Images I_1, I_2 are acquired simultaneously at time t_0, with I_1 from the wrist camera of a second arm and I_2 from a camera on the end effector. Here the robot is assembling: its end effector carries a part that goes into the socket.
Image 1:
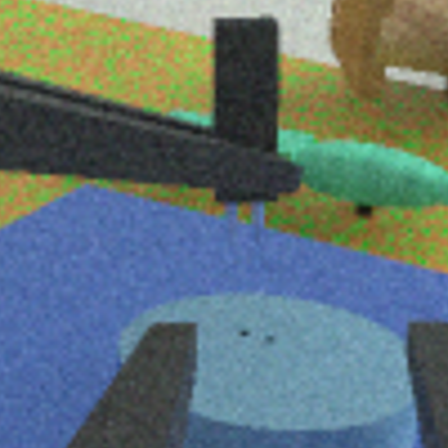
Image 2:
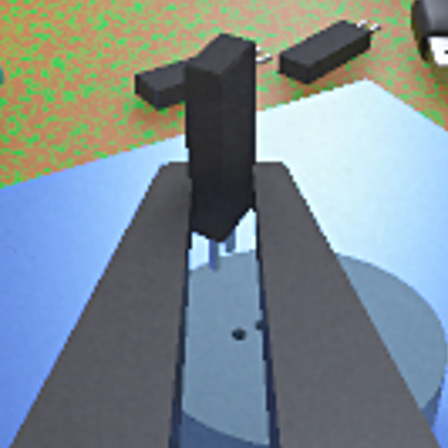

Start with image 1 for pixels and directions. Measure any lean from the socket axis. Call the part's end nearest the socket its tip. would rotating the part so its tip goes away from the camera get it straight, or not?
no
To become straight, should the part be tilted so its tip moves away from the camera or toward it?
It should be tilted so its tip moves toward the camera.
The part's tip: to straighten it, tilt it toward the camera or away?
Toward, by 2°.
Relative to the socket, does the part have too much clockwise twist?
No.
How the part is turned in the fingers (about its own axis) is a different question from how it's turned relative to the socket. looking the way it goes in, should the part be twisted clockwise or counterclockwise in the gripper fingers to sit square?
counterclockwise
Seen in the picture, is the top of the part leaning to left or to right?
left
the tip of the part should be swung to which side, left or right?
left
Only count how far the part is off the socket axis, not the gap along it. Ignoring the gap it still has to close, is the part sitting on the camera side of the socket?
No
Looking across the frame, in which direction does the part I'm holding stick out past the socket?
To the left.
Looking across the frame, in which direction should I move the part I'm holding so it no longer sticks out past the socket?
To the right.
